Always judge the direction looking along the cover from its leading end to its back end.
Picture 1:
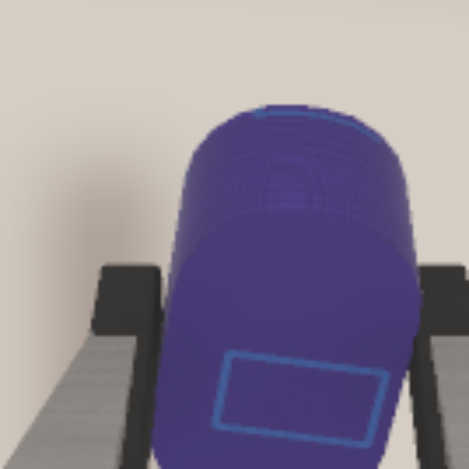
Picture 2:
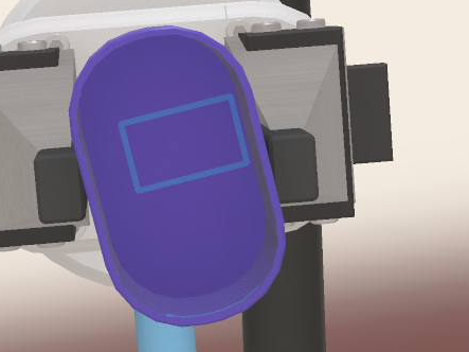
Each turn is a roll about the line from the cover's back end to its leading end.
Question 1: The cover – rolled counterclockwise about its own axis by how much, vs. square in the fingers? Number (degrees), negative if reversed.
10
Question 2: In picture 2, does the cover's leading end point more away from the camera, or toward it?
Toward
